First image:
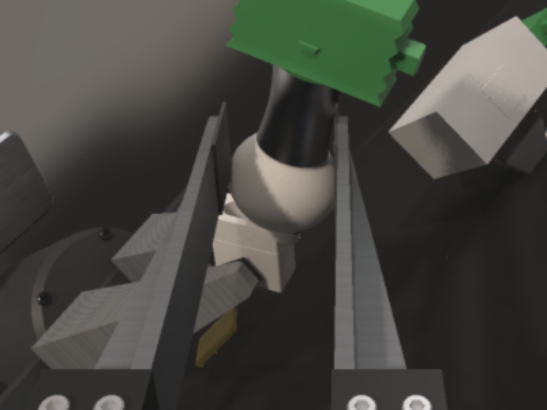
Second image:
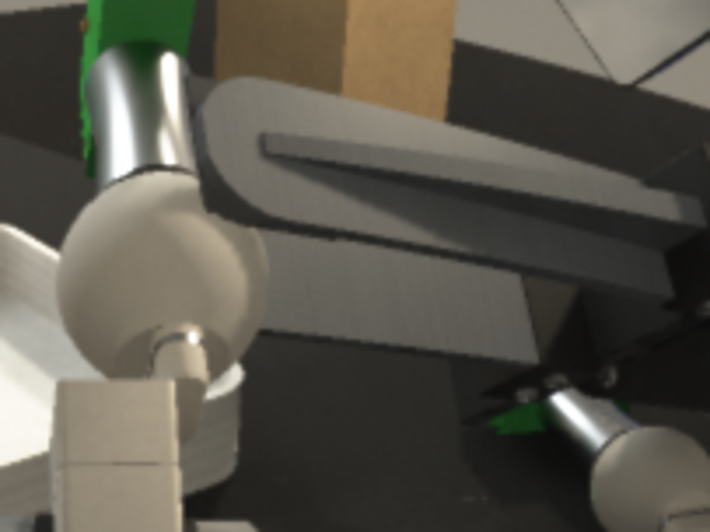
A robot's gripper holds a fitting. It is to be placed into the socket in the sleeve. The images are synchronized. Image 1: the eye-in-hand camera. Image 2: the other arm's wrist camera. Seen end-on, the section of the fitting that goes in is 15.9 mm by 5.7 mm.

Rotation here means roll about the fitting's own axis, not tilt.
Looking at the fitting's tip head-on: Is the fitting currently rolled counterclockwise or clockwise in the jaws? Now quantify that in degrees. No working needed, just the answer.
counterclockwise, 19.8°
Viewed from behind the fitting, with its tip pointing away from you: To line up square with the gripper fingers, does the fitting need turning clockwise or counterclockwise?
counterclockwise
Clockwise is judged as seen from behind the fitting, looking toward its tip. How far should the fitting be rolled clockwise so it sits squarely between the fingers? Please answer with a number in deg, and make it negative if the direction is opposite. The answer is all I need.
-19.8
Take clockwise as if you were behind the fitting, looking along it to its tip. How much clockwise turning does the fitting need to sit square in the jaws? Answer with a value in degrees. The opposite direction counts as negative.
-19.8
